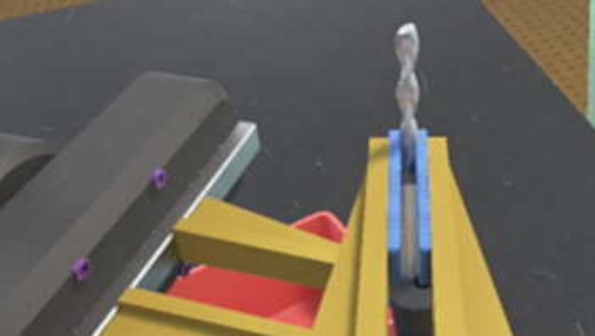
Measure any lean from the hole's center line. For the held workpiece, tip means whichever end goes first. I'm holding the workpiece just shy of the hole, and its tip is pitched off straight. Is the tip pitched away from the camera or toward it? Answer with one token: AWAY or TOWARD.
AWAY
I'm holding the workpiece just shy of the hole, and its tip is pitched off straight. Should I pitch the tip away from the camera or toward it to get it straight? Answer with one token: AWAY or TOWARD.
TOWARD
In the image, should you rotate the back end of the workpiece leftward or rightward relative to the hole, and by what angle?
Leftward, 6°
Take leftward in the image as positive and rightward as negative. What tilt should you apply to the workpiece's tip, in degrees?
-6°
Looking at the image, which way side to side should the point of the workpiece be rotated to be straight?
Right
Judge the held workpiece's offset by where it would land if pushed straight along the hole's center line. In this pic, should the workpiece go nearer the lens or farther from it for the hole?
Nearer
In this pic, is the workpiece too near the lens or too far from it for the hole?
Too far
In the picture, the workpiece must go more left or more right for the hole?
More right
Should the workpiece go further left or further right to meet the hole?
right
